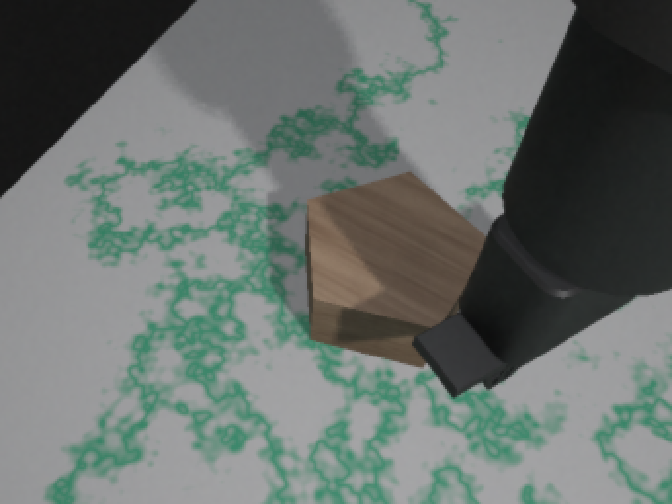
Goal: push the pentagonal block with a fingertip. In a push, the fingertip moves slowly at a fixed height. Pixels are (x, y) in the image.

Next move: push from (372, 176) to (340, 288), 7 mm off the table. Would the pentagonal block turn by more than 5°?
Yes
